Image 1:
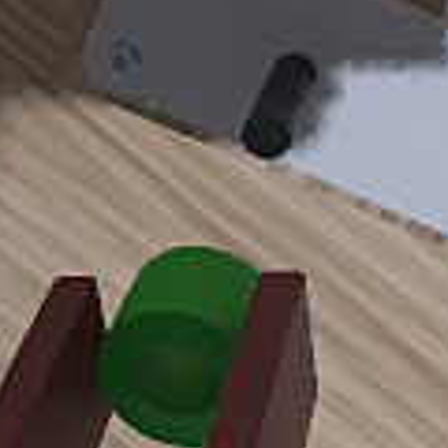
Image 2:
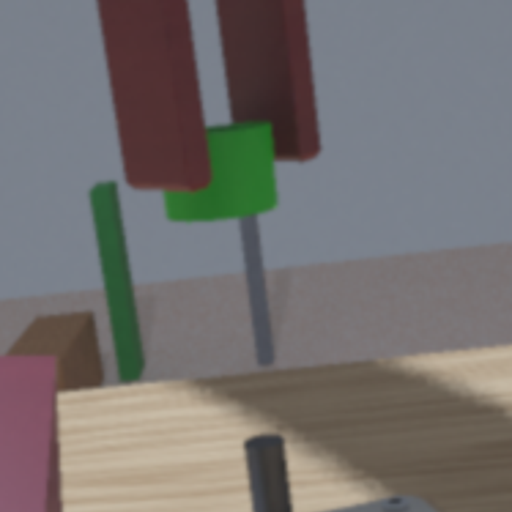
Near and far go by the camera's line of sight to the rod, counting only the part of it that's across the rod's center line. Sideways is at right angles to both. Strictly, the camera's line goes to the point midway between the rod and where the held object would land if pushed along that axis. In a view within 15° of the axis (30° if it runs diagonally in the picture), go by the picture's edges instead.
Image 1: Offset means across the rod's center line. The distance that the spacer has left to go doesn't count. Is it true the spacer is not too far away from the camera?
No
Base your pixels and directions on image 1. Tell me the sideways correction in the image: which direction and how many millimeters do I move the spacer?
Left, 1.1 mm
